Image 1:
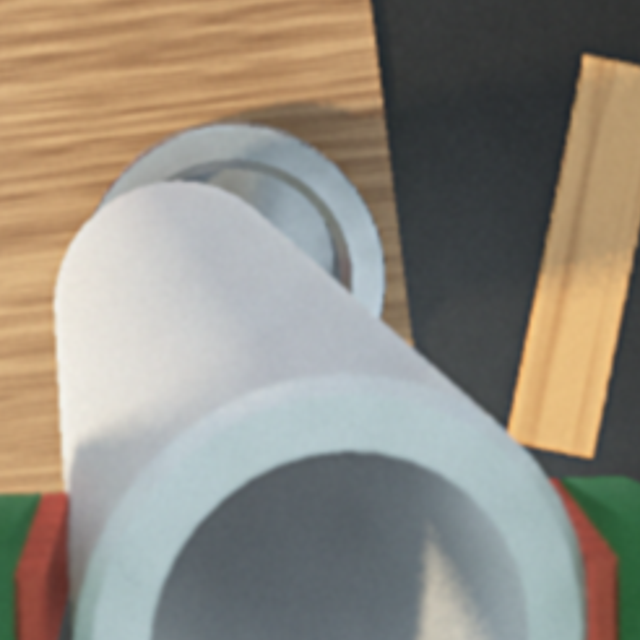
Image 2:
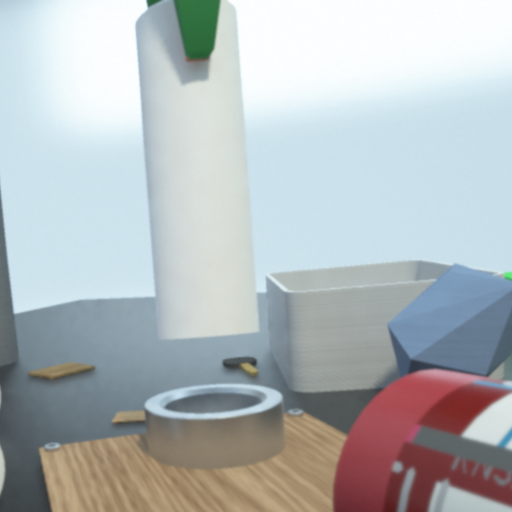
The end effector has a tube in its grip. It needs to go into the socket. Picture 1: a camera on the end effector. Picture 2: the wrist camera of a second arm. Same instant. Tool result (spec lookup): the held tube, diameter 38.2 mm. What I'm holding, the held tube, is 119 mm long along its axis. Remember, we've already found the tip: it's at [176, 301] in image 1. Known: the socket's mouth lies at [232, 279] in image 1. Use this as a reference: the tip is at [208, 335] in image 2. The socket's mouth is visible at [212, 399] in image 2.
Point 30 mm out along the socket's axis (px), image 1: [235, 312]
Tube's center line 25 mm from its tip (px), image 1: [194, 338]
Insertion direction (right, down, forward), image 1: [-0.02, 0.01, 1.00]
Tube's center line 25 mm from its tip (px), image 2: [203, 269]
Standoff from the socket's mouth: 27.6 mm
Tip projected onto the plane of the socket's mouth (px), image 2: [213, 405]
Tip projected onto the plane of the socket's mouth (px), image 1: [180, 273]
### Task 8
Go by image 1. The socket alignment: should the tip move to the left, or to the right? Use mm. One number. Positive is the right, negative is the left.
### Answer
9.3
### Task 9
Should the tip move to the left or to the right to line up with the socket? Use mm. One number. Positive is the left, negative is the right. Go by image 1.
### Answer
-9.3
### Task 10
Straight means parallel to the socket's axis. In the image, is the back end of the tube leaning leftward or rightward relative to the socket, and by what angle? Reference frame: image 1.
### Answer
Rightward, 7°
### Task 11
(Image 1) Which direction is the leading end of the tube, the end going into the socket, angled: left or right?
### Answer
left
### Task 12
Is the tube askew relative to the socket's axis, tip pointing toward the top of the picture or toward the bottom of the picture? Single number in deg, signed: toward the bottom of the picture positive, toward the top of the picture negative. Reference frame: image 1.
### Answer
-1
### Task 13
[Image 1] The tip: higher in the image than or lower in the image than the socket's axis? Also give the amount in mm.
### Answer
Higher, 1.2 mm
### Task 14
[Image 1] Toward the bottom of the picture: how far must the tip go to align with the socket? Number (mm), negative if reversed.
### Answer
1.2
